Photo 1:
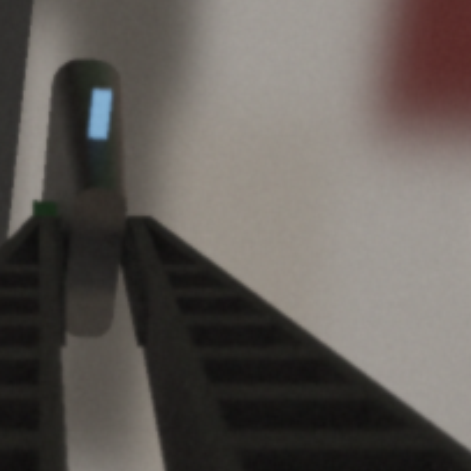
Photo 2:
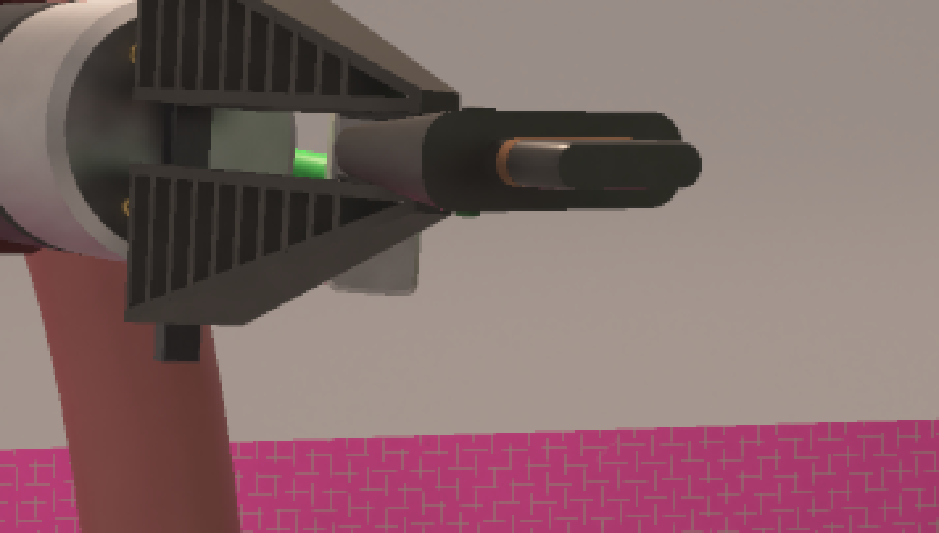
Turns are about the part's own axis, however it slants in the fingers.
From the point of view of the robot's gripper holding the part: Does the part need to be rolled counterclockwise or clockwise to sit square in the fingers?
Counterclockwise
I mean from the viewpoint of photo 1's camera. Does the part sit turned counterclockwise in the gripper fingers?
No
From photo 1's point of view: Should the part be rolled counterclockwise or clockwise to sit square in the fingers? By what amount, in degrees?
5 degrees counterclockwise
